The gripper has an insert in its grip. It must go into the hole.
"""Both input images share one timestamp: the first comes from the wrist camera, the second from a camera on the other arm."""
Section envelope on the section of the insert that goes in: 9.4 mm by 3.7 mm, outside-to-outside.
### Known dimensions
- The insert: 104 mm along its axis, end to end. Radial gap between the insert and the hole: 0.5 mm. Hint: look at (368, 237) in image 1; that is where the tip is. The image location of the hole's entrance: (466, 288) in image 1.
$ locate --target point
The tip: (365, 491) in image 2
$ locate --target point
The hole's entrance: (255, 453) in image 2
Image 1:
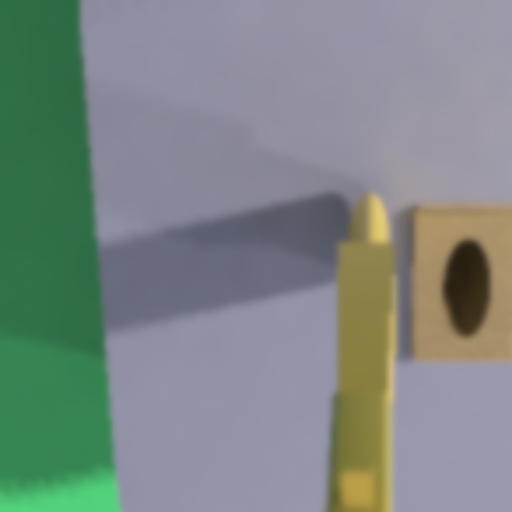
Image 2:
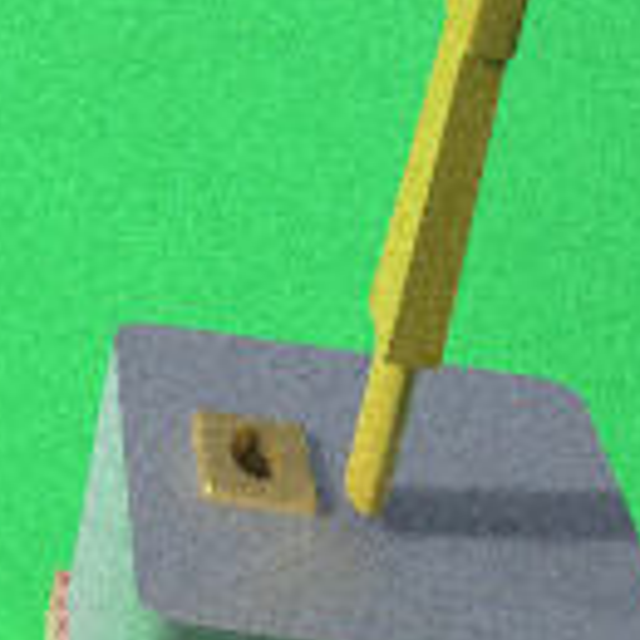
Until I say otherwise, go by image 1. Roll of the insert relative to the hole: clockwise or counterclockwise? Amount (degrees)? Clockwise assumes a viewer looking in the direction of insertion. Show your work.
Across its tip, its midline runs from (349, 237) to (386, 237)
Matched to the hole, that would run from (349, 237) to (386, 237)
So it's rolled about 0°
Answer: 0 degrees

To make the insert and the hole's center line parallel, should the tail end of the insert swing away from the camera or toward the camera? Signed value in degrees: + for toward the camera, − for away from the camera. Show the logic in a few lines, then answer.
If it were straight, the insert would be seen about 23° from end-on
It's seen about 22° from end-on
Its tail end leans 23 - 22 = 1° toward the camera, so its tip points away from the camera
Answer: -1

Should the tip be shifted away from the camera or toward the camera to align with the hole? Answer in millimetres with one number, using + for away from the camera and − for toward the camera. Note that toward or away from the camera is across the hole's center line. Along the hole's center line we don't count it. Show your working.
Image 1: tip at (368, 237), hole at (466, 288)
Image 2: tip at (365, 491), hole at (255, 453)
Let g be the gap along the axis, d the offset away from image 1's camera, and s the offset to the right in image 1
s ≈ -8.9 mm
In image 1 it looks -6.0 mm out along the axis: 0.41 g + 0.91 d + 0.05 s = -6.0
In image 2 it looks -1.3 mm out along the axis: 0.9 g + 0.43 d - 0.11 s = -1.3
Solving: g = 0.5 mm, d = -6.3 mm
Answer: +6.3

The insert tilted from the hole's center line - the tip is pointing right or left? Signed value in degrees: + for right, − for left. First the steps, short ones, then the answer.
Tip at (368, 237)
30 mm back along its center line: (364, 376)
If it were straight, that would be at (371, 383)
The difference has a component of 6.5 px left
At about 12.54 px/mm, that's 6.5 / 12.54 = 0.5 mm
Its tail end leans asin(0.5 / 30) = 1° that way, so its tip points right
Answer: +1
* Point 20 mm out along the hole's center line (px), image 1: (479, 384)
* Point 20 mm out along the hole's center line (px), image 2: (294, 259)
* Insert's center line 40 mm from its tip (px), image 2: (463, 90)
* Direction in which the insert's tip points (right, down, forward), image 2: [-0.11, 0.91, 0.39]
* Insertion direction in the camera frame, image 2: [-0.10, 0.92, 0.37]
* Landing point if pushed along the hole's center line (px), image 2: (364, 495)
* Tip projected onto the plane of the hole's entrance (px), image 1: (368, 235)
